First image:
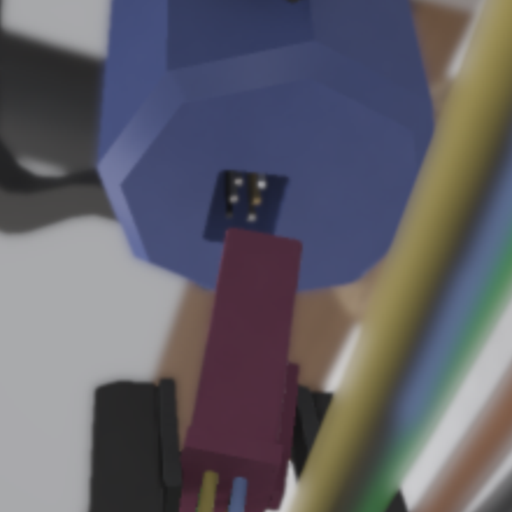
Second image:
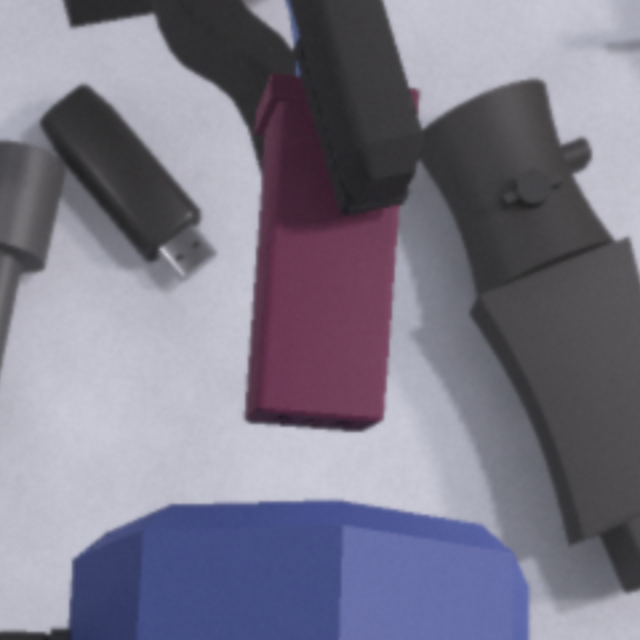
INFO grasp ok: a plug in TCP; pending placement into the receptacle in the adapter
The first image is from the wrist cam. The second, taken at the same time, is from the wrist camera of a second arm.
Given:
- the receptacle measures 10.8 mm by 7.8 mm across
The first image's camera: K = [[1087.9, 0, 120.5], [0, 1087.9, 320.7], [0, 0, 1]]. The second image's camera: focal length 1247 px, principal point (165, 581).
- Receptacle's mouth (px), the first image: (245, 209)
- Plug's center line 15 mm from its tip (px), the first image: (238, 385)

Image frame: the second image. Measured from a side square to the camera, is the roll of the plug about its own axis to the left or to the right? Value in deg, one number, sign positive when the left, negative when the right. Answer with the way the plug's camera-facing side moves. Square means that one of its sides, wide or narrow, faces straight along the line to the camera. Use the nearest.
-11
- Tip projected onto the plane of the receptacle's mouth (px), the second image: (307, 540)
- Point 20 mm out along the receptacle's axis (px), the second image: (335, 305)
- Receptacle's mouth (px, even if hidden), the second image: (327, 539)

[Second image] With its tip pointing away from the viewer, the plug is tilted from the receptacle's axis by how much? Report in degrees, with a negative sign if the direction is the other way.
+9

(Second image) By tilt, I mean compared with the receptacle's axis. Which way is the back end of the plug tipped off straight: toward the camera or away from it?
The back end is tipped toward the camera.
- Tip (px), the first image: (257, 268)
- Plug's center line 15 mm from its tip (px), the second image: (325, 241)
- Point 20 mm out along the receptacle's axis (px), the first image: (253, 355)

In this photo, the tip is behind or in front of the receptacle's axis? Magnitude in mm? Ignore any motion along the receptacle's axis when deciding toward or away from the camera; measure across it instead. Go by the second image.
0.3 mm behind

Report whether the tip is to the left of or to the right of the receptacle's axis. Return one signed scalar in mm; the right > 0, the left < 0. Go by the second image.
-1.6

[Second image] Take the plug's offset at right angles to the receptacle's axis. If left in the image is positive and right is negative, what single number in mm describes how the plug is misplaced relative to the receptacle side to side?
+1.6 mm
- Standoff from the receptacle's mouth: 9.9 mm
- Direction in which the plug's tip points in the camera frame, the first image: [0.19, -0.75, 0.64]
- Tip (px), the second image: (311, 422)
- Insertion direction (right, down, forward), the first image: [0.04, -0.76, 0.64]
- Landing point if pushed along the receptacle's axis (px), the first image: (253, 200)
